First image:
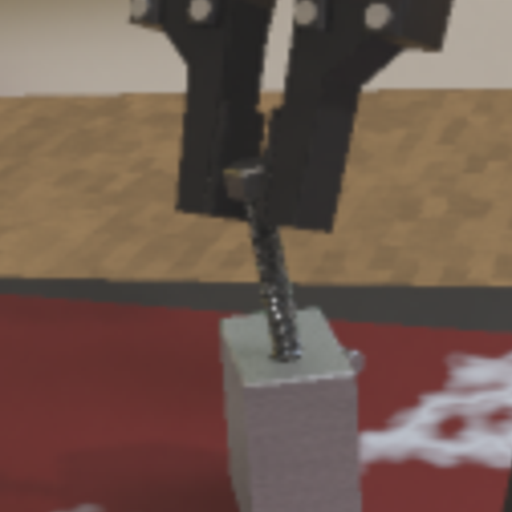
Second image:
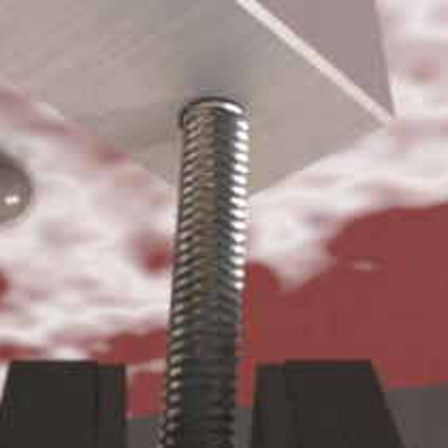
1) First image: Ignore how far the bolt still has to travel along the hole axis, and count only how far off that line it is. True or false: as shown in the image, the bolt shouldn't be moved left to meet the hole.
False
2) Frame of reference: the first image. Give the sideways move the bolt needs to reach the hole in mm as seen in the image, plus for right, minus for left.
-0.6 mm
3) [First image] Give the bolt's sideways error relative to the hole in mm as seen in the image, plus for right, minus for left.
+0.6 mm
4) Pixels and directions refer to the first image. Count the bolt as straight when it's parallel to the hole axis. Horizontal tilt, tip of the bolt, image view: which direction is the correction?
Left
